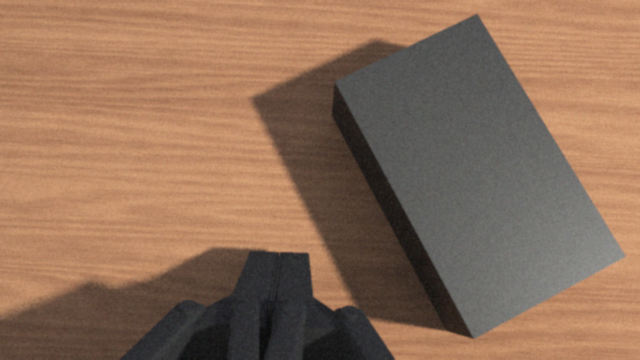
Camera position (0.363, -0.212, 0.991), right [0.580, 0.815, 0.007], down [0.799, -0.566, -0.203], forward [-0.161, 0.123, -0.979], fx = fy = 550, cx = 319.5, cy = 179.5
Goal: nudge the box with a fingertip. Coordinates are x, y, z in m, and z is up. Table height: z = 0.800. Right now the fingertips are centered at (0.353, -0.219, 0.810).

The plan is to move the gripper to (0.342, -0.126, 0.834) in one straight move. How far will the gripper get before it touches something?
About 0.033 m
